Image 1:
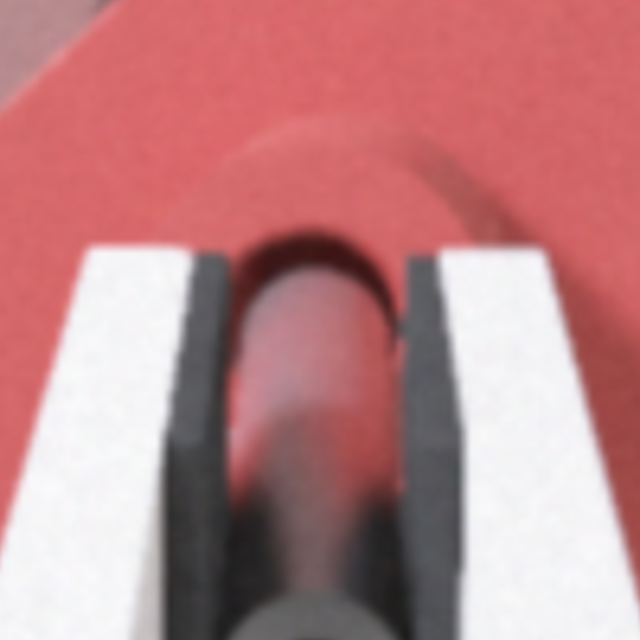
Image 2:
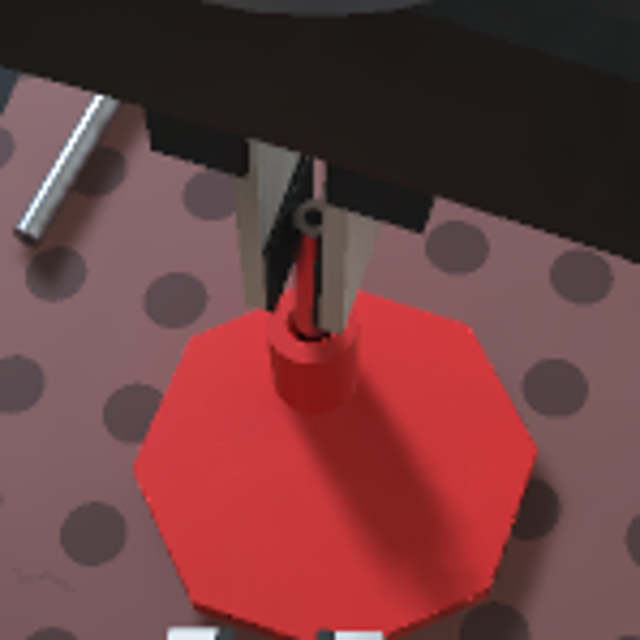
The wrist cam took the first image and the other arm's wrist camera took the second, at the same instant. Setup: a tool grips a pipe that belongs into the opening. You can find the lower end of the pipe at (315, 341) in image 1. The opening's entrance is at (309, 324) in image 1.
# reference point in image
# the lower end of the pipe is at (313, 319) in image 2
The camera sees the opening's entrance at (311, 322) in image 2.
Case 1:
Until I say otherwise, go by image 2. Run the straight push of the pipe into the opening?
No. Tilt the pipe's rear end 8.2 degrees to the far side, pivoting on its tip. Then slide it straight in.
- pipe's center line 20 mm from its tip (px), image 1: (314, 466)
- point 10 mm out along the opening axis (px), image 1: (289, 353)
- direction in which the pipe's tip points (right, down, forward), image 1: [-0.02, -0.17, 0.98]
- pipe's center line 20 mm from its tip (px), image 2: (313, 278)
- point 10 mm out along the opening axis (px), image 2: (309, 296)
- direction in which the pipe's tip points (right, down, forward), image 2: [0.00, 0.23, 0.97]
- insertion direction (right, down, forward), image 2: [0.04, 0.36, 0.93]
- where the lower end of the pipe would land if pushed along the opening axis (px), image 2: (313, 325)
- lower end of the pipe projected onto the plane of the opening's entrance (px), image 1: (319, 334)
